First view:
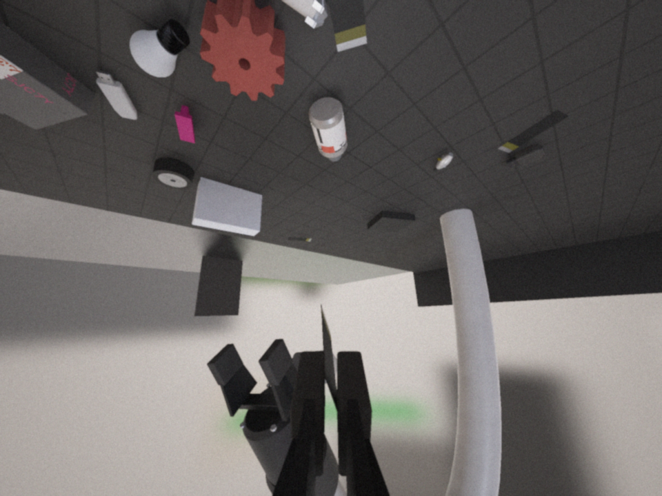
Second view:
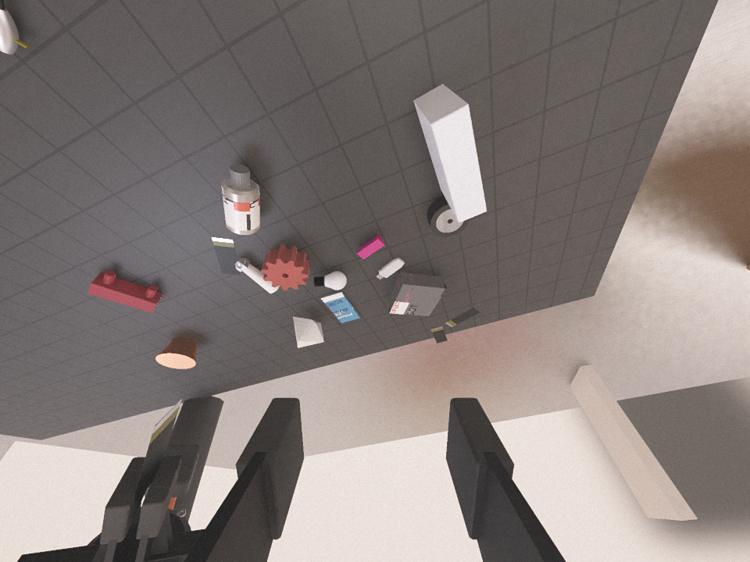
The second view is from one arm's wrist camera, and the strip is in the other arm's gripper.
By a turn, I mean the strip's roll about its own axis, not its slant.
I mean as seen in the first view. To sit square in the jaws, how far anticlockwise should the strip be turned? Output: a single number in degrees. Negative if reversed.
-15.7
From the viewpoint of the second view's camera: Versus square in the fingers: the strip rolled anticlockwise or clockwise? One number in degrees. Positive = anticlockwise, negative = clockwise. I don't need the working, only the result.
-15.7
